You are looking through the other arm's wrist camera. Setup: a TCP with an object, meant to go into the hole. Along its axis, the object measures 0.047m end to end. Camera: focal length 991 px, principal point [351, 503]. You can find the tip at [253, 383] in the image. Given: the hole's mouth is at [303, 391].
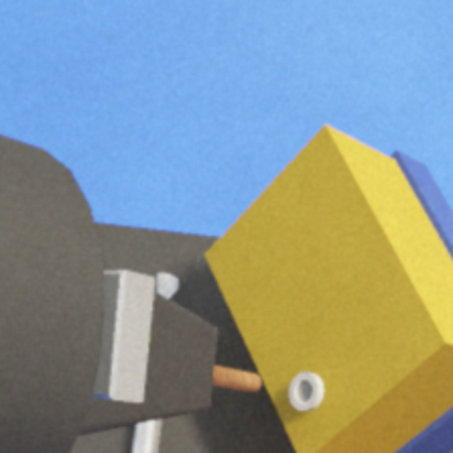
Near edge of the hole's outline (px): [311, 392]
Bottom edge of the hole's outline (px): [301, 401]
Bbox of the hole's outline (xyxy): [295, 380, 311, 402]
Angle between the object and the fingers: 6°
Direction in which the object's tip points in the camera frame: [0.52, 0.02, 0.85]
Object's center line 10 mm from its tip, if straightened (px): [225, 378]
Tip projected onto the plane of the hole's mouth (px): [303, 392]
